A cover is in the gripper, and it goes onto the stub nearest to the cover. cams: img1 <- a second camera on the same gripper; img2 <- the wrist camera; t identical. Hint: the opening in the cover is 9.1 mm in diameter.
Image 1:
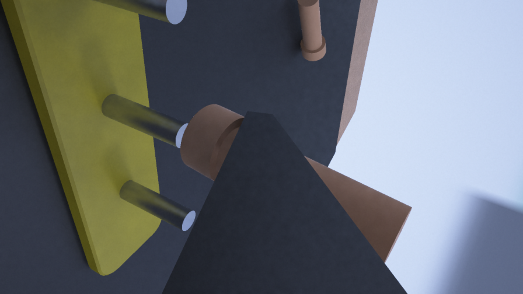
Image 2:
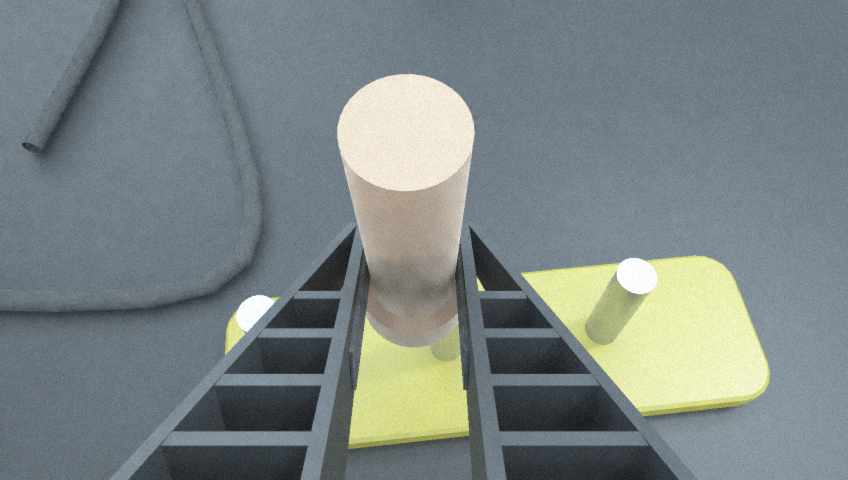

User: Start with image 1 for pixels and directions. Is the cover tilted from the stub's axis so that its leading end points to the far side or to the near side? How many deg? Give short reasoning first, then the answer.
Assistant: If it were straight, the cover would be seen about 62° from end-on
It's seen about 57° from end-on
Its tail end leans 62 - 57 = 5° to the near side, so its leading end points to the far side
Answer: far side, 5 degrees
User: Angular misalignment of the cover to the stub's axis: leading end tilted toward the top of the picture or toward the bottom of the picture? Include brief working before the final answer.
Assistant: Leading end at [204, 135]
50 mm back along its center line: [358, 215]
If it were straight, that would be at [366, 201]
The difference has a component of 15.7 px toward the bottom of the picture
At about 4.03 px/mm, that's 15.7 / 4.03 = 3.9 mm
Its tail end leans asin(3.9 / 50) = 4° that way, so its leading end points toward the top of the picture
Answer: up
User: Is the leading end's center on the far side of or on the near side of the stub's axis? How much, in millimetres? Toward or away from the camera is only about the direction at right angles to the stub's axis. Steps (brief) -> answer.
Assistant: Image 1: leading end at [204, 135], stub at [184, 135]
Image 2: leading end at [414, 297], stub at [449, 294]
Let g be the gap along the axis, d the offset away from image 1's camera, and s the offset downward in image 1
s ≈ -2.4 mm
In image 1 it looks 5.4 mm out along the axis: 0.86 g + 0.52 d + 0.01 s = 5.4
In image 2 it looks -6.9 mm across the axis (right is positive): 0.53 d + 0.85 s = -6.9
Solving: g = 11.9 mm, d = -9.2 mm
Answer: near side, 9.2 mm
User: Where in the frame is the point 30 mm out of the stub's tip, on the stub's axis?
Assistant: [263, 168]
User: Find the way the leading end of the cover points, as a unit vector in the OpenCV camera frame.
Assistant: [-0.81, -0.40, 0.42]
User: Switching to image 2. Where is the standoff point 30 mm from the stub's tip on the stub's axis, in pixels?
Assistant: [453, 224]
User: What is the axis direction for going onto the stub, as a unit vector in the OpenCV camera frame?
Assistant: [0.01, 0.49, 0.87]
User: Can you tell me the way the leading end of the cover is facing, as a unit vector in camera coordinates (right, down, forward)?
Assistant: [0.00, 0.39, 0.92]
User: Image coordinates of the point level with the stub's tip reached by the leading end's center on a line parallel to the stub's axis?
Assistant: [415, 319]
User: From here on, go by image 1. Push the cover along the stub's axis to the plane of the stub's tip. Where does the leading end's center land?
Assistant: [172, 122]
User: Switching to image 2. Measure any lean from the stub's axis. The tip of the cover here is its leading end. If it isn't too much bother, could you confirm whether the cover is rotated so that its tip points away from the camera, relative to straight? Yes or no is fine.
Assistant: Yes
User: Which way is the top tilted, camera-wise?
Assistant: Toward the camera.
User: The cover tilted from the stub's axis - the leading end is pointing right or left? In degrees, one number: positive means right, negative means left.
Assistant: -1
